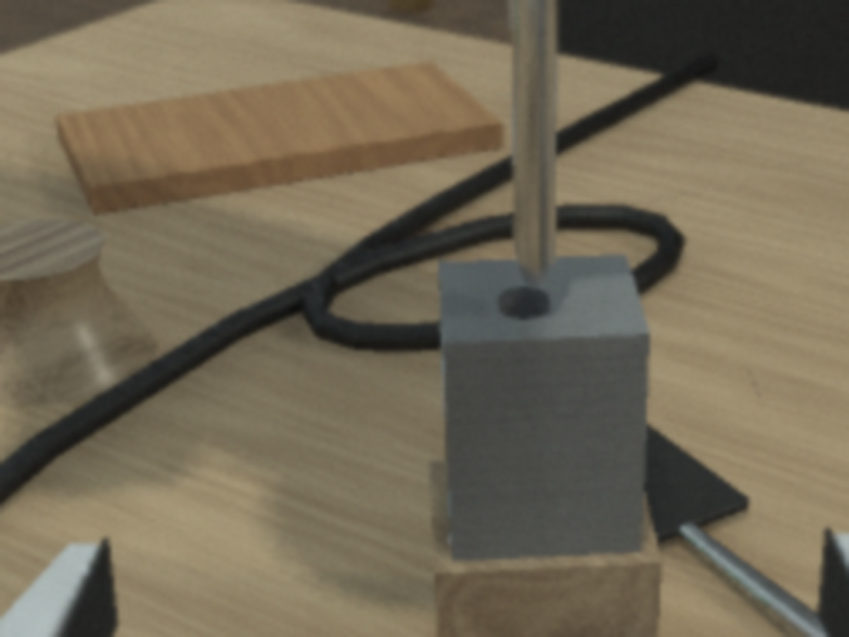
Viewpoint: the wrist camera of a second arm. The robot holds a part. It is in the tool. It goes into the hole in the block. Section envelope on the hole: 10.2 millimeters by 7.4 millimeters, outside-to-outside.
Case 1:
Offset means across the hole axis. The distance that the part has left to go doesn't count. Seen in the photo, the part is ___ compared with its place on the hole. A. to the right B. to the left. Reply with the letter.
A
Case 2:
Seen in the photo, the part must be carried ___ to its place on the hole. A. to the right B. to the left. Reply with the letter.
B
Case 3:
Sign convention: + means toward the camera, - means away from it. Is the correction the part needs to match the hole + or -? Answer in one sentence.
The correction is -.
